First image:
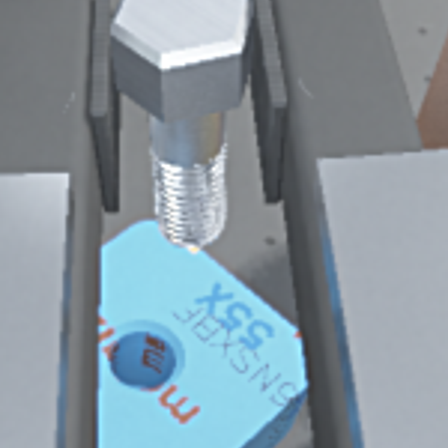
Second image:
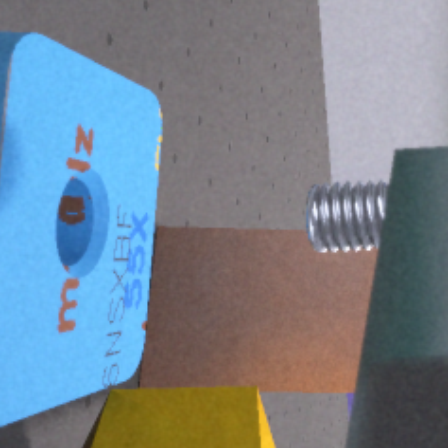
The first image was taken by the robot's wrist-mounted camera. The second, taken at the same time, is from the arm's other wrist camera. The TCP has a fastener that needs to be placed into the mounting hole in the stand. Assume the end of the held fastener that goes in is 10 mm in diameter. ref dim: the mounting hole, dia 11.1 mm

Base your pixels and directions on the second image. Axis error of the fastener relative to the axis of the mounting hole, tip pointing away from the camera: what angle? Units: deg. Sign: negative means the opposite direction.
6

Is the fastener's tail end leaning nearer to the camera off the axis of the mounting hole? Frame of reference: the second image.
yes

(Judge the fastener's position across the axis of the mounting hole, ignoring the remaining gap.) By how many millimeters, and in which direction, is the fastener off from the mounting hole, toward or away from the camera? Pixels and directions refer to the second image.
9 mm away from the camera

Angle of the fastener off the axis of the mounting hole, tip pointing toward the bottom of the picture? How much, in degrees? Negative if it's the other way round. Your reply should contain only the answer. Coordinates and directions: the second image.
5
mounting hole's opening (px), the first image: [142, 355]
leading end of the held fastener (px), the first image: [190, 222]
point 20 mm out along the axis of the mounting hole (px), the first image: [152, 290]
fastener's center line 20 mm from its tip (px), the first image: [187, 130]
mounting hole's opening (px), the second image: [84, 222]
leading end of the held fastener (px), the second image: [315, 218]
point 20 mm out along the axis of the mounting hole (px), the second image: [244, 226]
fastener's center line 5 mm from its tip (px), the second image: [350, 216]
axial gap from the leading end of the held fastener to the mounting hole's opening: 27 mm
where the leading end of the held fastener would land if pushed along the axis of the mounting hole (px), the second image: [115, 212]
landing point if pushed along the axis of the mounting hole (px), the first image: [173, 319]
